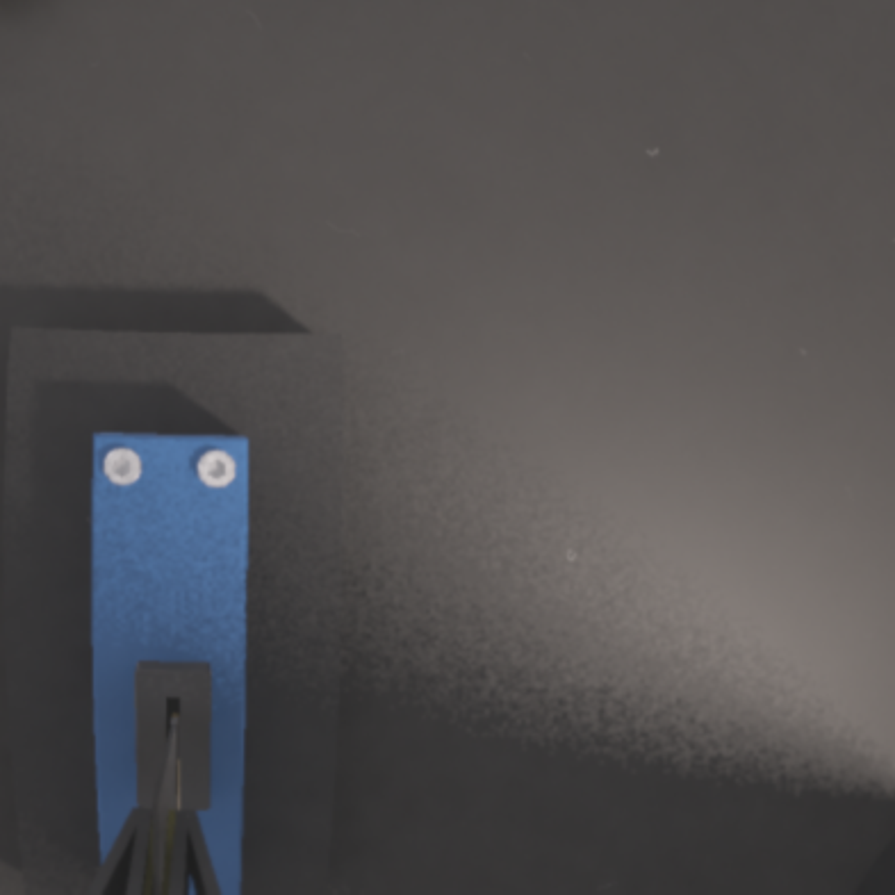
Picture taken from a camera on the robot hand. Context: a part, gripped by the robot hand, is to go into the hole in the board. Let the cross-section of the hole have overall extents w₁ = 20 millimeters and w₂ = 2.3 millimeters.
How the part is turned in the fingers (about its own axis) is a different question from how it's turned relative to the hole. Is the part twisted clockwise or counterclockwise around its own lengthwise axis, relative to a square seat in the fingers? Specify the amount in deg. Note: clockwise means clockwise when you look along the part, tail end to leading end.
0°
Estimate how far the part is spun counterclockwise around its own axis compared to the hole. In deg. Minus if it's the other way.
0
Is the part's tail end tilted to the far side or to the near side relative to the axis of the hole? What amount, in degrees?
Near side, 14°
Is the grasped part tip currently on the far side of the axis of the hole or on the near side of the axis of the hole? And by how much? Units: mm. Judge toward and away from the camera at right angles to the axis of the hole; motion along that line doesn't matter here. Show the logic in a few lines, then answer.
Leading end at (176, 761), hole at (173, 745)
Gap along the axis ≈ 2.5 mm
Pushed straight in, it lands at (176, 754)
Its miss has a component of 9.7 px to the far side
Scale that way ≈ 4.49 px/mm
Offset = 9.7 / 4.49 = 2.2 mm
Answer: Far side, 2.2 mm
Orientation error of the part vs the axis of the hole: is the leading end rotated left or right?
Right
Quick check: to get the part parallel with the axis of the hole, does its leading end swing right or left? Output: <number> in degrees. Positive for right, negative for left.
-2
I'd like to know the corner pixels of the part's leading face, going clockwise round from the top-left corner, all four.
(172, 713), (179, 713), (179, 807), (173, 807)
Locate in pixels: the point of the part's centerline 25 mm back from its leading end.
(169, 802)
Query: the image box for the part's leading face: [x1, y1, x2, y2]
[172, 713, 179, 807]
